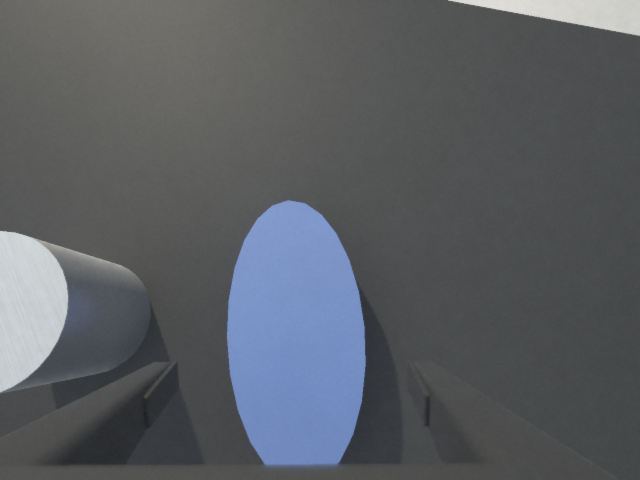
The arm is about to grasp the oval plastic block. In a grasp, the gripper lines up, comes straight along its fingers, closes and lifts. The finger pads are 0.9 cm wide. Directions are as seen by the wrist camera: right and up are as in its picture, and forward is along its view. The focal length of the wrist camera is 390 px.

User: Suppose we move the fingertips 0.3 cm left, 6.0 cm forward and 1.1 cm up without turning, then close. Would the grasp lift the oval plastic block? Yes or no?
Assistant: Yes
